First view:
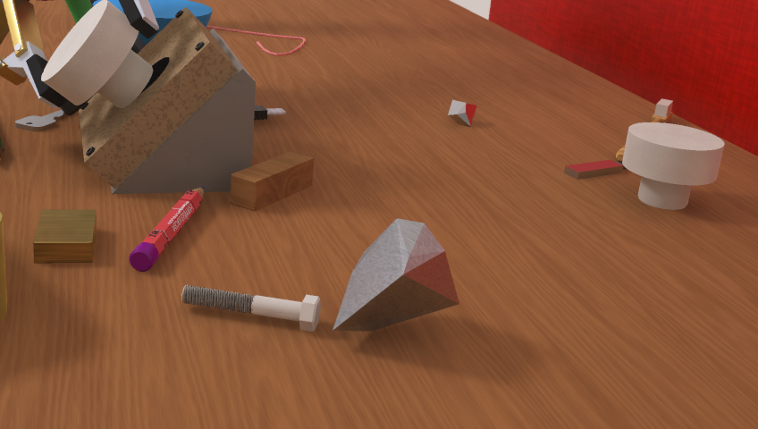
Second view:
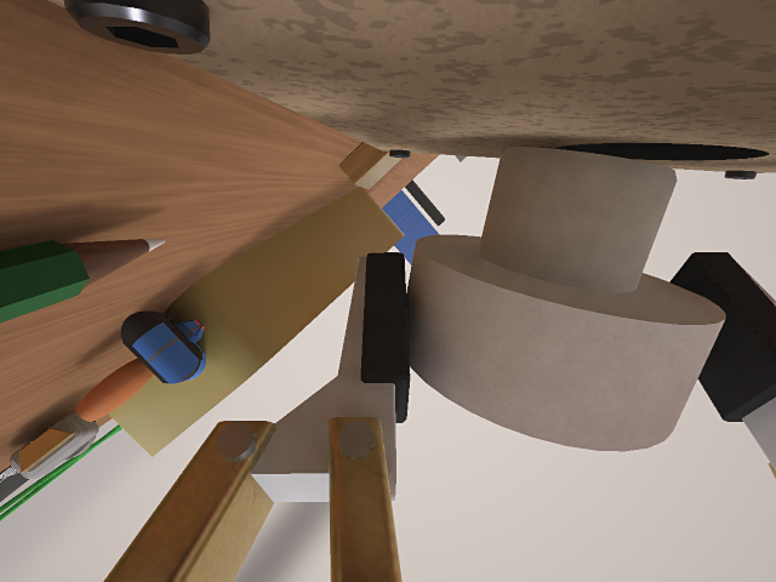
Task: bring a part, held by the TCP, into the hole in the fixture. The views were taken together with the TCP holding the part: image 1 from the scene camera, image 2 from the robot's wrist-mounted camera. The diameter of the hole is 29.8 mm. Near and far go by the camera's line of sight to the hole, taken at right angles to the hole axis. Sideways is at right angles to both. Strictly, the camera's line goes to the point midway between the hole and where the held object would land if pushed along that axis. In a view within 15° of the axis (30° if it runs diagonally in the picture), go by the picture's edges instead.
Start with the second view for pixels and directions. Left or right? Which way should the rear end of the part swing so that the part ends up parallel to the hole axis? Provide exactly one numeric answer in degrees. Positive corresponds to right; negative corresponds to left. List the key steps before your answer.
Leading end at (584, 159)
30 mm back along its center line: (538, 313)
If it were straight, that would be at (553, 316)
The difference has a component of 15.1 px left
At about 5.31 px/mm, that's 15.1 / 5.31 = 2.8 mm
Its rear end leans asin(2.8 / 30) = 5° that way, so its leading end points right
Answer: 5
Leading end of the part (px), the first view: (136, 87)
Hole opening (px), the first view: (149, 76)
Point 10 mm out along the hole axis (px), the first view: (136, 64)
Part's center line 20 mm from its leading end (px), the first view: (106, 64)
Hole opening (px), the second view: (648, 152)
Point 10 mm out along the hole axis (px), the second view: (634, 213)
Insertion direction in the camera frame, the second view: [0.07, -0.96, -0.28]
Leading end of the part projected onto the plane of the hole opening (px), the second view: (586, 151)
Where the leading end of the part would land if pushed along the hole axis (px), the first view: (138, 89)
